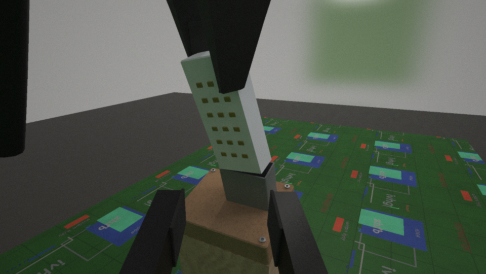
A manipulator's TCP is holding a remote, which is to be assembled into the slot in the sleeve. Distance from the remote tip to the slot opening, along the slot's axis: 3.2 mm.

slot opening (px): (246, 165)
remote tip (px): (245, 164)
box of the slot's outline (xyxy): [220, 155, 273, 177]
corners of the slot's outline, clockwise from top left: (231, 155), (273, 162), (264, 177), (220, 168)
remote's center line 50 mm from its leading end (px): (229, 112)
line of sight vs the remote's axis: 57°
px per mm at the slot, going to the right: 1.1
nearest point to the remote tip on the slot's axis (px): (246, 162)
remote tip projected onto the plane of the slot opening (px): (246, 167)
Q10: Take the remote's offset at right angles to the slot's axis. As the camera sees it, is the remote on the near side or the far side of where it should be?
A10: the near side
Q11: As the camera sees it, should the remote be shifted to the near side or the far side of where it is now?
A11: the far side
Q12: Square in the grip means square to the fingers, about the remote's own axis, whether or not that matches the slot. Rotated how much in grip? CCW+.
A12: +32°
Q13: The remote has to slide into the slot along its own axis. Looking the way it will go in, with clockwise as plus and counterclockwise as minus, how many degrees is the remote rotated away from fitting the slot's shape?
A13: +3°
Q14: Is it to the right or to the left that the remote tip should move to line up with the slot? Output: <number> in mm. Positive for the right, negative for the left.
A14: +0.8
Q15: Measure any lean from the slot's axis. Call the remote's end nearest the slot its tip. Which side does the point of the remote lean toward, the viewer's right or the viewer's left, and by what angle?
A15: The viewer's right, 7°
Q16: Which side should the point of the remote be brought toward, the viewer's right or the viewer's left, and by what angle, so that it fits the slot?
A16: The viewer's left, 7°
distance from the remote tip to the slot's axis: 3.0 mm
